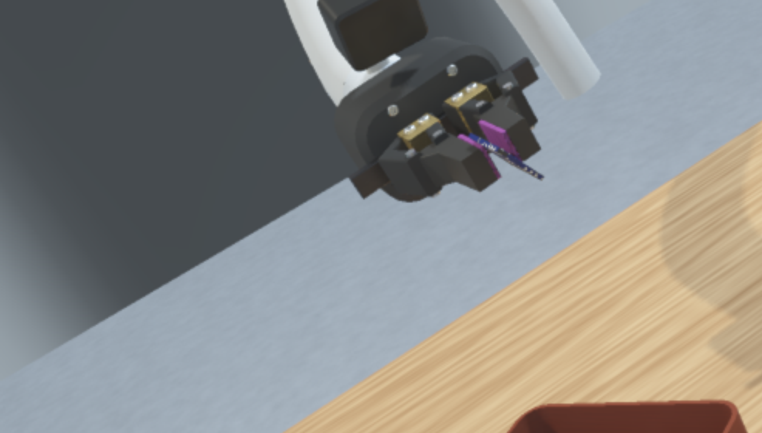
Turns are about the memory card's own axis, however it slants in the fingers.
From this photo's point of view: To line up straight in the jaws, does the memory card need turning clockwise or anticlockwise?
Clockwise
